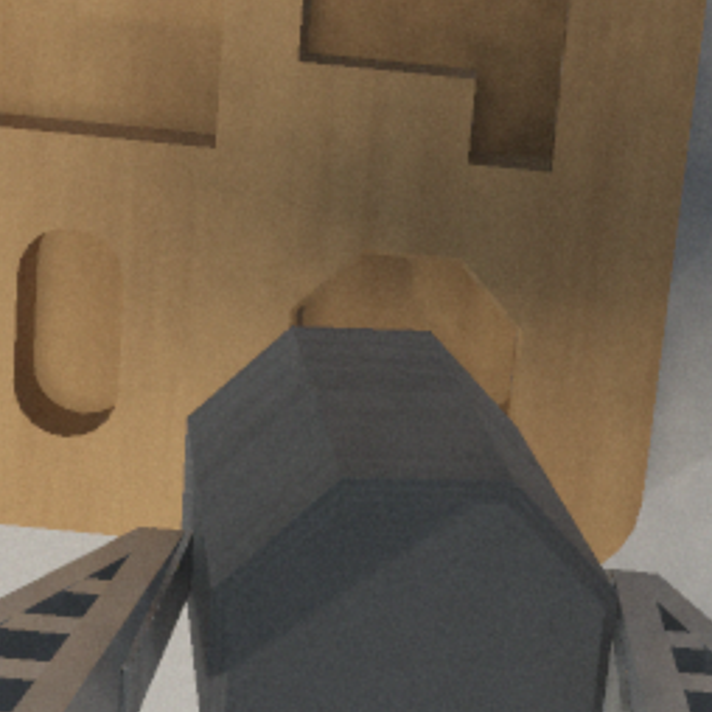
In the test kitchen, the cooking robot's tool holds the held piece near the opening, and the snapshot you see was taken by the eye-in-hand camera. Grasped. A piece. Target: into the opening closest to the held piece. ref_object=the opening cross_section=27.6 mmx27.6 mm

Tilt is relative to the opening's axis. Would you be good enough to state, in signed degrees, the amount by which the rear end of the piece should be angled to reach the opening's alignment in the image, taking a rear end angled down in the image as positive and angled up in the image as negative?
-3°
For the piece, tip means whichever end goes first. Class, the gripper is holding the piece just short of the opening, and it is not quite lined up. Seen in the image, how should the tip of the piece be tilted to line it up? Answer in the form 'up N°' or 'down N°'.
down 3°
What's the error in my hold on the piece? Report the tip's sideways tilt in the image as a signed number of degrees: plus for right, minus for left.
-12°
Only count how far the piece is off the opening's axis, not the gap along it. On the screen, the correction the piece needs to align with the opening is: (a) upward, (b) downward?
(b) downward
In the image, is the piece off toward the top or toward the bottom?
Top
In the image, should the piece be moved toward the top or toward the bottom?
Bottom
